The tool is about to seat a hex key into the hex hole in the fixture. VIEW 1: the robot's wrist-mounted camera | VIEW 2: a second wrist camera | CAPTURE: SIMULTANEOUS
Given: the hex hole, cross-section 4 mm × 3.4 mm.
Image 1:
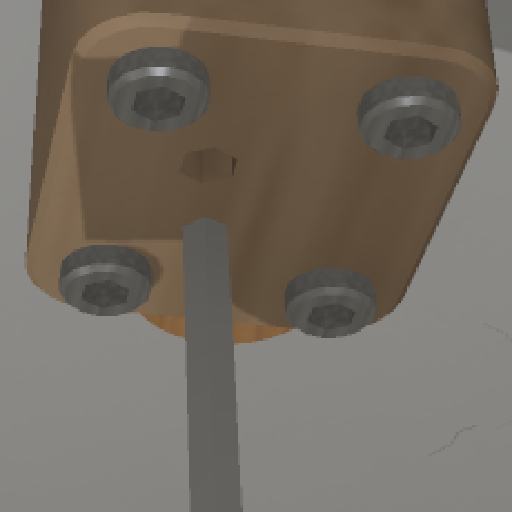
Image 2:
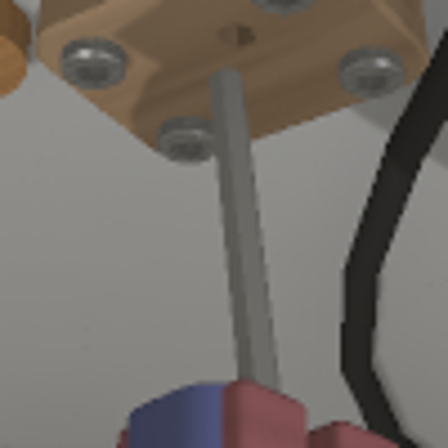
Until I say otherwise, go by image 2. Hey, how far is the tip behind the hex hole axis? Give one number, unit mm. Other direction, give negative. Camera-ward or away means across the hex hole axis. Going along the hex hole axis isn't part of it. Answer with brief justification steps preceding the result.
Image 2: tip at x=225, y=77, hex hole at x=235, y=35
Image 1: tip at x=204, y=231, hex hole at x=208, y=165
Let g be the gap along the axis, d the offset away from image 2's camera, and s the offset to the right in image 2
s ≈ -1.0 mm
In image 2 it looks 3.8 mm out along the axis: 0.8 g + 0.59 d = 3.8
In image 1 it looks -0.3 mm across the axis (right is positive): 0.71 d + 0.7 s = -0.3
Solving: g = 4.3 mm, d = 0.6 mm
Answer: +0.6

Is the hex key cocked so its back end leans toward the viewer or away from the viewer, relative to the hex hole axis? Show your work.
If it were straight, the hex key would be seen about 55° from end-on
It's seen about 52° from end-on
Its back end leans 55 - 52 = 3° toward the viewer, so its tip points away from the viewer
Answer: toward

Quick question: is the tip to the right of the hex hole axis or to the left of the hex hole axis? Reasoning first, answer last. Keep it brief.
Tip at x=225, y=77, hex hole at x=235, y=35
Gap along the axis ≈ 4.3 mm
Pushed straight in, it lands at x=225, y=39
Its miss has a component of 10.4 px to the left
Scale that way ≈ 10.72 px/mm
Offset = 10.4 / 10.72 = 1.0 mm
Answer: left

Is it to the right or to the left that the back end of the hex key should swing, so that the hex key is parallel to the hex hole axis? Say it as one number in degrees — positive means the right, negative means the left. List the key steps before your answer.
Tip at x=225, y=77
20 mm back along its center line: x=247, y=277
If it were straight, that would be at x=225, y=285
The difference has a component of 22.2 px to the right
At about 12.43 px/mm, that's 22.2 / 12.43 = 1.8 mm
Its back end leans asin(1.8 / 20) = 5° that way, so its tip points to the left
Answer: -5

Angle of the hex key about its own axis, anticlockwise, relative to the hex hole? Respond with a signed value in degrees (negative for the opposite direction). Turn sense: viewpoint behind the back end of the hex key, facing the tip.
+12

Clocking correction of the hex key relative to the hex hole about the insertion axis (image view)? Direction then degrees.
CW 12 deg
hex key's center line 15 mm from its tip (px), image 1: x=213, y=435
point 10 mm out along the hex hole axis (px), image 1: x=210, y=300
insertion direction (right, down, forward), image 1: [0.00, -0.70, 0.71]
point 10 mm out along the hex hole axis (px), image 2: x=236, y=128
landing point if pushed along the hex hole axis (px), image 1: x=203, y=175

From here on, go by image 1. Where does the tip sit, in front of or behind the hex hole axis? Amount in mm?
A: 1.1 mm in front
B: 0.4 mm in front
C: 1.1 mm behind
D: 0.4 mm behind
C

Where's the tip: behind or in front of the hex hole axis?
behind
